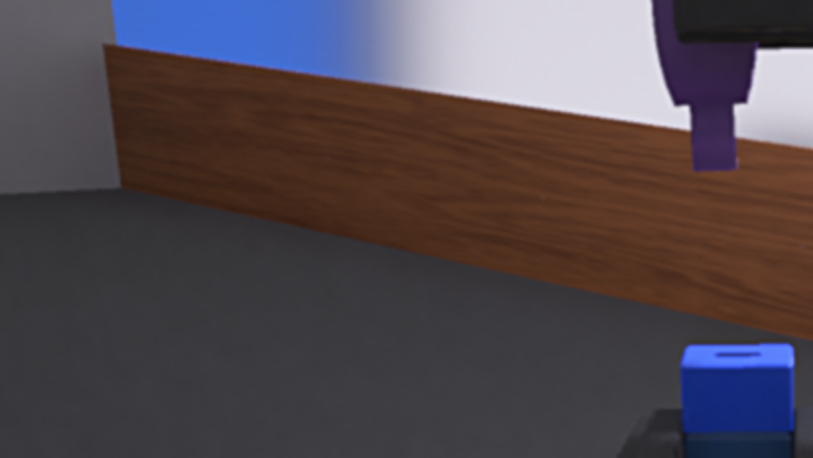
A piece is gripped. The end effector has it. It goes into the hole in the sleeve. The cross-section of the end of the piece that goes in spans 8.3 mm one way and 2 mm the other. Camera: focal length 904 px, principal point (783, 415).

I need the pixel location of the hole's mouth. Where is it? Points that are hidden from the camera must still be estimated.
(737, 354)

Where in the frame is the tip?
(715, 170)

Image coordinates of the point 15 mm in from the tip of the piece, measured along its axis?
(710, 85)

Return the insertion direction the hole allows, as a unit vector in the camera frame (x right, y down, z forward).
[0.01, 0.95, 0.33]

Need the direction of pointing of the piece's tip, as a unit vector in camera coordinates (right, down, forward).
[0.03, 0.95, 0.32]

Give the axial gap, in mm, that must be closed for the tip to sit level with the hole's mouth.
31.8 mm

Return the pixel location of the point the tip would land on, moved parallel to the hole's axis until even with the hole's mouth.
(720, 336)

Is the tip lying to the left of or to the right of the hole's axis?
left

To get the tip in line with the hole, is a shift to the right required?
yes

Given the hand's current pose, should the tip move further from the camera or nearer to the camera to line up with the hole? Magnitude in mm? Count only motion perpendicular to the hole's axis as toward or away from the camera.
14.2 mm nearer

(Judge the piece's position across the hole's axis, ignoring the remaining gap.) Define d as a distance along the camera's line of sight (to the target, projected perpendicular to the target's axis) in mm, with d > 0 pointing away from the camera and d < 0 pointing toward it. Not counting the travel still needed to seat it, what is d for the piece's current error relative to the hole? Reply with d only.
14.2

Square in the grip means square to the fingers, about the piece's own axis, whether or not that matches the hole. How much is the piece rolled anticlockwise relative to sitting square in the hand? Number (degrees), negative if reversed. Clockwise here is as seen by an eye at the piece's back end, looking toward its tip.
0
